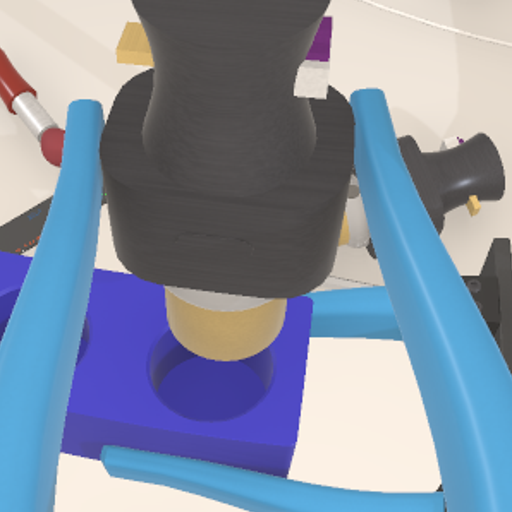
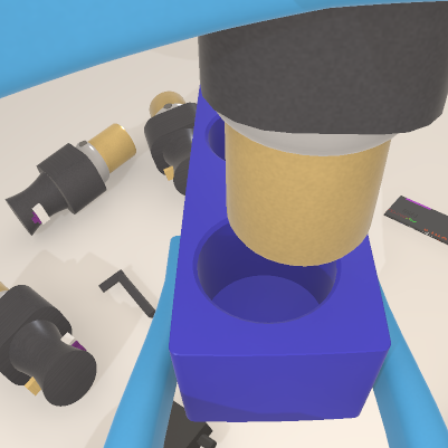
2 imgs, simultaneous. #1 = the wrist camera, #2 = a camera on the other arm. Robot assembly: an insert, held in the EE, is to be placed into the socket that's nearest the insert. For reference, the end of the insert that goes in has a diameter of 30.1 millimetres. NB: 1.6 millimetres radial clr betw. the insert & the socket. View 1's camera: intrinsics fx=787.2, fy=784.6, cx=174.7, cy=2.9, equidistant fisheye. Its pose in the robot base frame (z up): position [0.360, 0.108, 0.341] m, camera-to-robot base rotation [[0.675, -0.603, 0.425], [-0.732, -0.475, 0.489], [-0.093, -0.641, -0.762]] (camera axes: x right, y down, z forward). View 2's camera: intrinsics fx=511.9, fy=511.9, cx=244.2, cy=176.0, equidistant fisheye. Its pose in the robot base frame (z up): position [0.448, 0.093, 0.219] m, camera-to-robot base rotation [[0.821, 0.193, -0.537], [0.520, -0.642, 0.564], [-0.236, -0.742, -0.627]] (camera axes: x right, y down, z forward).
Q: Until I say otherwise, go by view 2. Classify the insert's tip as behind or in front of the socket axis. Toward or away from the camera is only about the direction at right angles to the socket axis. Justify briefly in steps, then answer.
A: View 2: tip at (299, 212), socket at (267, 261)
View 1: tip at (225, 312), socket at (211, 364)
Let g be the gap along the axis, d the offset away from view 2's camera, and s the offset to the right in view 2
s ≈ 6.3 mm
In view 2 it looks 10.3 mm out along the axis: 0.64 g + 0.77 d - 0.03 s = 10.3
In view 1 it looks 3.7 mm across the axis (right is positive): -0.96 d + 0.27 s = 3.7
Solving: g = 18.9 mm, d = -2.1 mm
=> in front
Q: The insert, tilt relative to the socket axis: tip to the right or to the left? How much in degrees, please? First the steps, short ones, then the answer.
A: Tip at (299, 212)
30 mm back along its center line: (312, 87)
If it were straight, that would be at (309, 87)
The difference has a component of 2.3 px to the right
At about 5.83 px/mm, that's 2.3 / 5.83 = 0.4 mm
Its back end leans asin(0.4 / 30) = 1° that way, so its tip points to the left
=> left, 1°
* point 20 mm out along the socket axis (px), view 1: (211, 329)
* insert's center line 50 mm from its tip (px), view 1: (228, 189)
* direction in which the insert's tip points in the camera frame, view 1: [0.04, 0.81, 0.59]
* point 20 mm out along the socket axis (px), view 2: (269, 200)
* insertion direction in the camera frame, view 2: [0.01, 0.76, 0.65]
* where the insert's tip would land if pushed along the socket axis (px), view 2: (293, 269)
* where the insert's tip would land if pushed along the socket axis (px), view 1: (225, 346)
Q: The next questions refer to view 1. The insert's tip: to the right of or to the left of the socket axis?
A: right
